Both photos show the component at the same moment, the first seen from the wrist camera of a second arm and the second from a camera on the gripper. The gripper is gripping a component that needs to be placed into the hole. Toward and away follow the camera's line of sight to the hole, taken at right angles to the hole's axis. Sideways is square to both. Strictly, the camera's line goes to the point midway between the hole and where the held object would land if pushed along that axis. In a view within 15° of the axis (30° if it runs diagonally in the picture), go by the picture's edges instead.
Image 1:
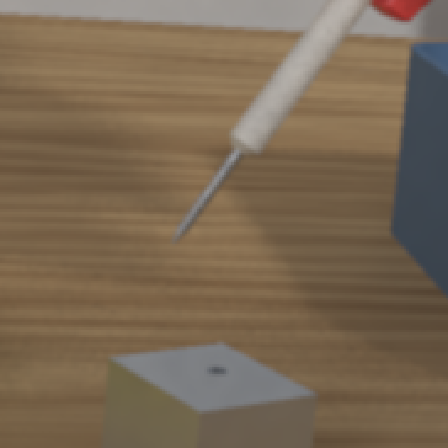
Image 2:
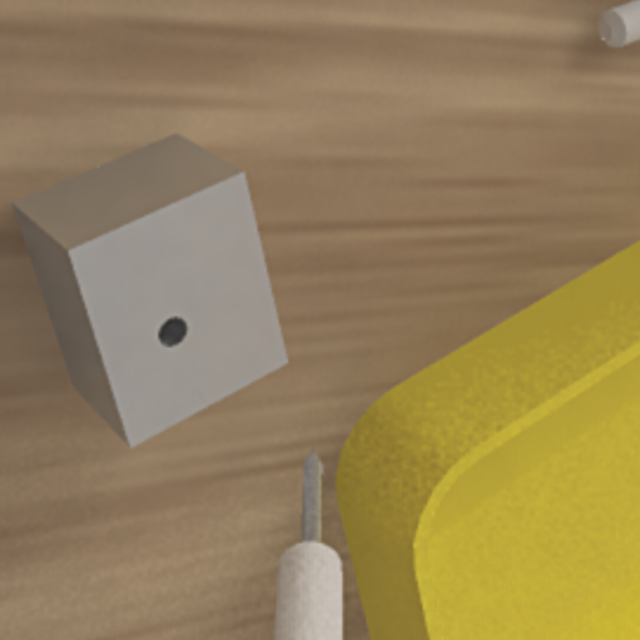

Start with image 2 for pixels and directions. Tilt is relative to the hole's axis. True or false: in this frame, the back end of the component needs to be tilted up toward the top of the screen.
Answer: True
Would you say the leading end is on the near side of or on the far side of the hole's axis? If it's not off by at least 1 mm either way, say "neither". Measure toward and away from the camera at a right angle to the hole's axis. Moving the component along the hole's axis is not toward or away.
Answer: far side
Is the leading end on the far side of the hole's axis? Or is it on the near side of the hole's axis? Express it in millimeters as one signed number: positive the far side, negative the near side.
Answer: 10.7
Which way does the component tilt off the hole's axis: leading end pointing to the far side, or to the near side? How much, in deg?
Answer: 23.6° to the far side
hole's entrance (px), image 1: (217, 370)
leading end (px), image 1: (172, 243)
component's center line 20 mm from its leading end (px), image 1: (243, 146)
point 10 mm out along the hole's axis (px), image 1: (223, 312)
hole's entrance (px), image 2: (172, 332)
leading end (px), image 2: (313, 450)
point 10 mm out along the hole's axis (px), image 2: (214, 366)
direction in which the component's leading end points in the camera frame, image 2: [-0.01, -0.36, 0.93]
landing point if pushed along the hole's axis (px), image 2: (225, 376)
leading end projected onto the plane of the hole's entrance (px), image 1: (161, 356)
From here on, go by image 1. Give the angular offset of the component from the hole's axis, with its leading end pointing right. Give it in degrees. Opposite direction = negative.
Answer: -31.1
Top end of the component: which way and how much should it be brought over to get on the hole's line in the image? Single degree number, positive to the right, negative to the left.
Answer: -31.1°
